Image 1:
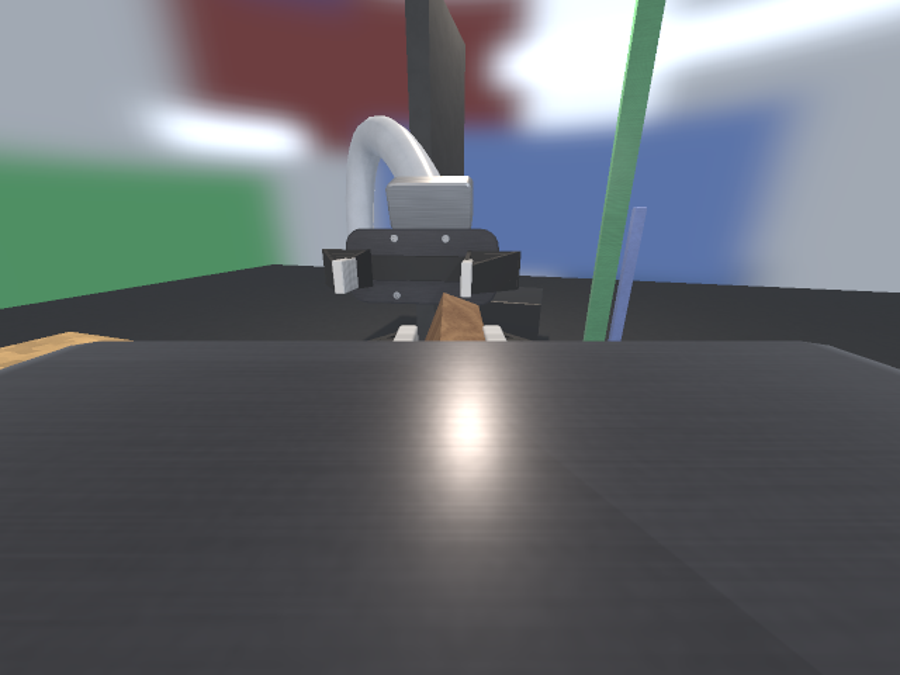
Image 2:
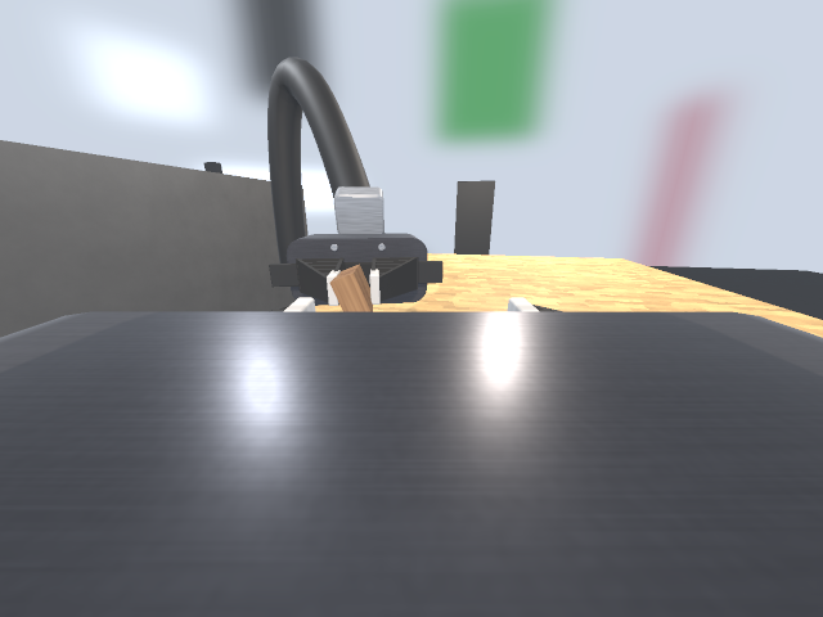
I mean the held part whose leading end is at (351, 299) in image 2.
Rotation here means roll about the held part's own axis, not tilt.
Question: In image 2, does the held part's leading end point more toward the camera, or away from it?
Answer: Toward
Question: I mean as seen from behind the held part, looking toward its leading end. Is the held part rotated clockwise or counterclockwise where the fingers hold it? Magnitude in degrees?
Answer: Clockwise, 20.9 degrees
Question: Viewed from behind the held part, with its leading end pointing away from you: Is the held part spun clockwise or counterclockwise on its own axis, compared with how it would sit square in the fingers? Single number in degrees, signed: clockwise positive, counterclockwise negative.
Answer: 20.9
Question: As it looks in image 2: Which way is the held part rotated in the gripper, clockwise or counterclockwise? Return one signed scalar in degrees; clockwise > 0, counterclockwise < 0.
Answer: -20.9
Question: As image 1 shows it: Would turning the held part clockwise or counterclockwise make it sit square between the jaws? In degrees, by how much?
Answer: Counterclockwise, 20.9 degrees
